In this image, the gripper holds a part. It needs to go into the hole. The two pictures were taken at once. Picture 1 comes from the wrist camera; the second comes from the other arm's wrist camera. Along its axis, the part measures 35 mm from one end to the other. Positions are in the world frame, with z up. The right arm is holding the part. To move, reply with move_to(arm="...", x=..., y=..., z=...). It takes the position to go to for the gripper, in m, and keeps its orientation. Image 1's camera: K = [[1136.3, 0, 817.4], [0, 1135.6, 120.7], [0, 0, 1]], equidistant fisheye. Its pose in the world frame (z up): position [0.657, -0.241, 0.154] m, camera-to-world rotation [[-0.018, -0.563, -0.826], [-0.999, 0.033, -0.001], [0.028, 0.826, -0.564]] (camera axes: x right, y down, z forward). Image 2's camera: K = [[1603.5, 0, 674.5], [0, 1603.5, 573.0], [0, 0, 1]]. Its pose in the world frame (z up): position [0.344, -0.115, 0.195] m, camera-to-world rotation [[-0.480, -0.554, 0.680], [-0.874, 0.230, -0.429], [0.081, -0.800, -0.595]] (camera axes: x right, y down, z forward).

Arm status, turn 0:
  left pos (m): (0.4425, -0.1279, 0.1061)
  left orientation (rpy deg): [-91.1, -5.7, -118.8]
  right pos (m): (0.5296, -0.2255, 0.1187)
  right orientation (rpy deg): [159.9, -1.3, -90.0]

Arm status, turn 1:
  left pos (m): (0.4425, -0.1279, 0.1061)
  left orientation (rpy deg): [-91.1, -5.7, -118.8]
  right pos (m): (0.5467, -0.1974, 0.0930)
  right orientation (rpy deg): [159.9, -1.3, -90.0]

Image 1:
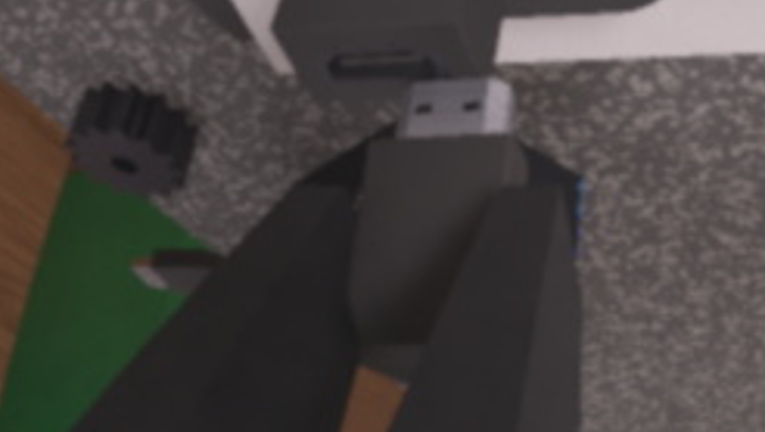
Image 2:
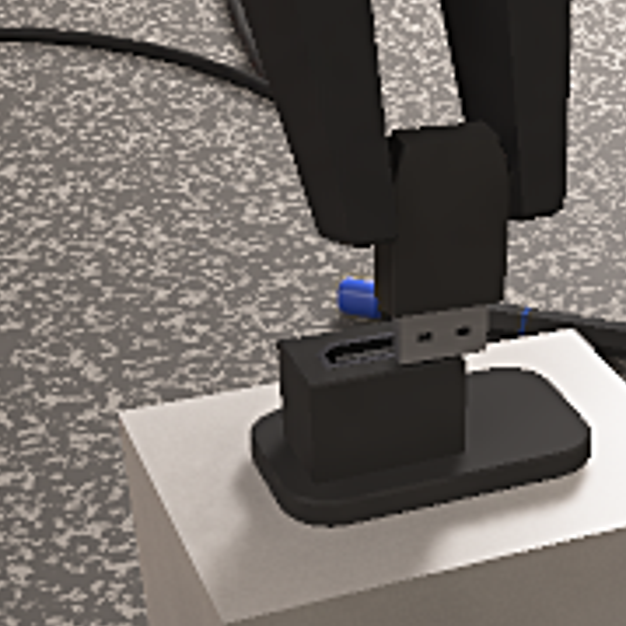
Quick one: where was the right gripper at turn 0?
(0.5296, -0.2255, 0.1187)
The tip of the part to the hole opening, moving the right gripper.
move_to(arm="right", x=0.5518, y=-0.1886, z=0.0926)
